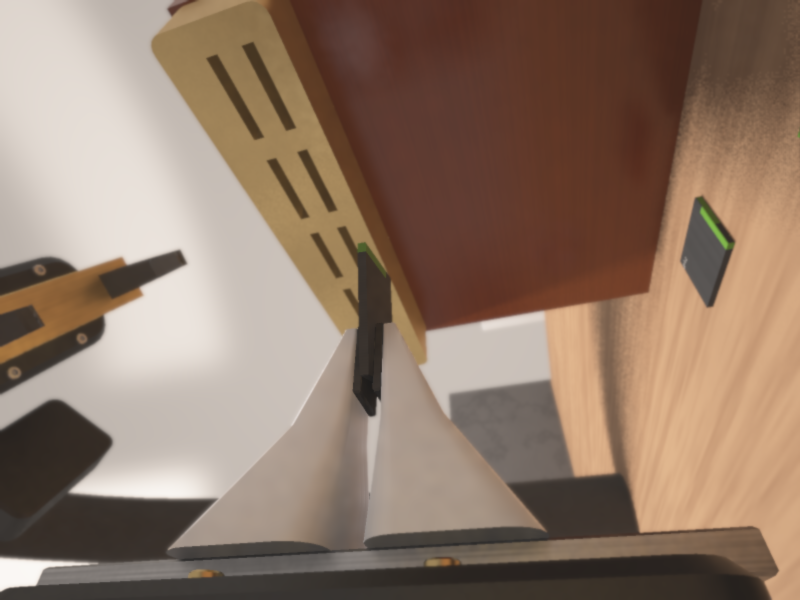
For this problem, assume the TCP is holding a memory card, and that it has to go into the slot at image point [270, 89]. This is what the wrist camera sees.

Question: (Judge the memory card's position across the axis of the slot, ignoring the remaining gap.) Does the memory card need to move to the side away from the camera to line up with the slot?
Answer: No

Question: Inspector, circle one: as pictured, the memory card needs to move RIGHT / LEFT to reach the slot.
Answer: Left

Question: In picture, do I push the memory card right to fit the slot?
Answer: No

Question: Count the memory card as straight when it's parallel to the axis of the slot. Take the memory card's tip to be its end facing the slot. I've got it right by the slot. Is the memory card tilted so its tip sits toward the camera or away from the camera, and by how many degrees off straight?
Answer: Tip toward the camera, 20°

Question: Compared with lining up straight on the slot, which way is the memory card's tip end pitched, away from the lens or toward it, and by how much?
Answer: Toward the lens, 20°

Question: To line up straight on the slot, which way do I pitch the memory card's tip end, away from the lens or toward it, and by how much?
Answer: Away from the lens, 20°

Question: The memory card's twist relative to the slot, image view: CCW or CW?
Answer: CW

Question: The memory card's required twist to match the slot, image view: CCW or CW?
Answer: CCW

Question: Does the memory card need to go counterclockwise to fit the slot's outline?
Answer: Yes

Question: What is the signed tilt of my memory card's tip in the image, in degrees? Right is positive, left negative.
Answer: -9°

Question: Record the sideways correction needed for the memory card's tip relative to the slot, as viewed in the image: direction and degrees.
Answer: Right, 9°
